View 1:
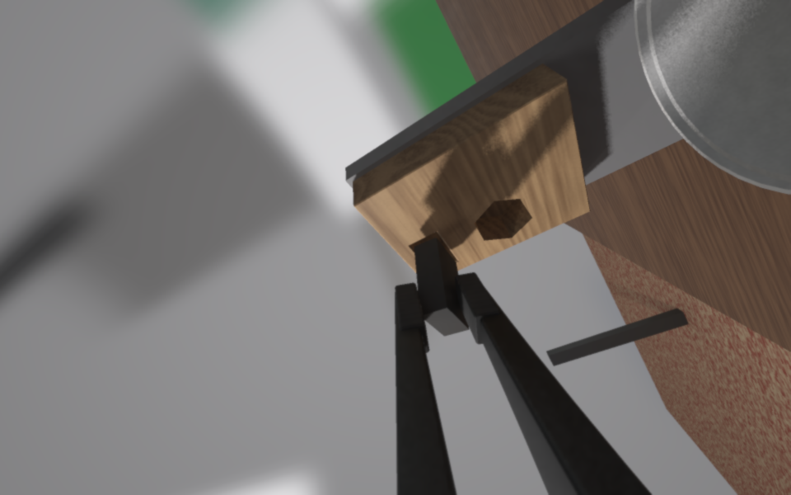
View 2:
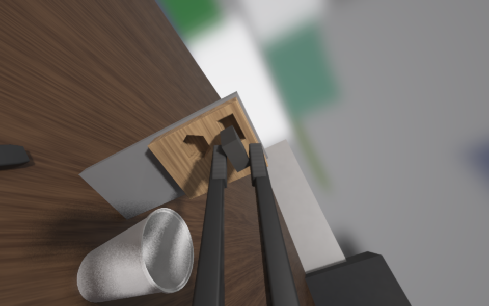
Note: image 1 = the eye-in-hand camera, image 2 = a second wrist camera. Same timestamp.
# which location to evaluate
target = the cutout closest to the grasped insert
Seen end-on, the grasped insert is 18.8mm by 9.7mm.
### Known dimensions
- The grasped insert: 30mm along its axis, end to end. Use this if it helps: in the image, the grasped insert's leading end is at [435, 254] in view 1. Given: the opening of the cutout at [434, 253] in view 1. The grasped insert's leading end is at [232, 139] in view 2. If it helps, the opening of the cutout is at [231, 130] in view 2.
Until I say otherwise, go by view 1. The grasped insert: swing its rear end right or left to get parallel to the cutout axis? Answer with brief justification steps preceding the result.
Tip at [435, 254]
30 mm back along its center line: [445, 322]
If it were straight, that would be at [454, 319]
The difference has a component of 9.3 px left
At about 2.96 px/mm, that's 9.3 / 2.96 = 3.1 mm
Its rear end leans asin(3.1 / 30) = 6° that way, so its tip points right
Answer: right

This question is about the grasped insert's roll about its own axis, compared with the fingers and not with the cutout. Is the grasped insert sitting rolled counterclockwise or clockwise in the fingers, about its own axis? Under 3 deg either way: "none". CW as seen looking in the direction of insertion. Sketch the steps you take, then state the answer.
Across its tip, its midline runs from [425, 258] to [446, 250]
Square in the fingers, that would run from [423, 255] to [447, 253]
So it's rolled about 25° counterclockwise
Answer: counterclockwise

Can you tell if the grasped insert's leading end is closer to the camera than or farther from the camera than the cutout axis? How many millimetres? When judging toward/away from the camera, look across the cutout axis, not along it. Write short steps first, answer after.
View 1: tip at [435, 254], cutout at [434, 253]
View 2: tip at [232, 139], cutout at [231, 130]
Let g be the gap along the axis, d the offset away from view 1's camera, and s the offset to the right in view 1
s ≈ 0.3 mm
In view 1 it looks 0.5 mm out along the axis: 0.75 g + 0.66 d = 0.5
In view 2 it looks 6.2 mm out along the axis: 0.35 g - 0.91 d + 0.21 s = 6.2
Solving: g = 4.9 mm, d = -4.8 mm
Answer: closer, 4.8 mm

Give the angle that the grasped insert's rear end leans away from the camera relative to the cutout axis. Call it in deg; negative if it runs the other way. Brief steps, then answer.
Tip at [435, 254]
30 mm back along its center line: [445, 322]
If it were straight, that would be at [454, 319]
The difference has a component of 2.3 px farther from the camera
At about 1.5 px/mm, that's 2.3 / 1.5 = 1.5 mm
Its rear end leans asin(1.5 / 30) = 3° that way, so its tip points closer to the camera
Answer: 3

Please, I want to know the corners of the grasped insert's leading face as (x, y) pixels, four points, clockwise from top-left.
[413, 246], [436, 237], [456, 262], [435, 270]

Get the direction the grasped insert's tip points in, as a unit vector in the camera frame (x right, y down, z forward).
[-0.02, -0.76, 0.65]

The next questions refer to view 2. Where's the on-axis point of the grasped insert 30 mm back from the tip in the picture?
[237, 156]

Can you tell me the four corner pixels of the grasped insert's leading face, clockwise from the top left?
[219, 131], [232, 124], [244, 146], [232, 153]

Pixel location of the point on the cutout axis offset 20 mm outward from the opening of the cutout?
[231, 141]

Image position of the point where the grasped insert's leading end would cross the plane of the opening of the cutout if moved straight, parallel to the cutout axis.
[232, 136]

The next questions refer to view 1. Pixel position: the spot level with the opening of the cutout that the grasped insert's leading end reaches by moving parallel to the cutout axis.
[433, 246]
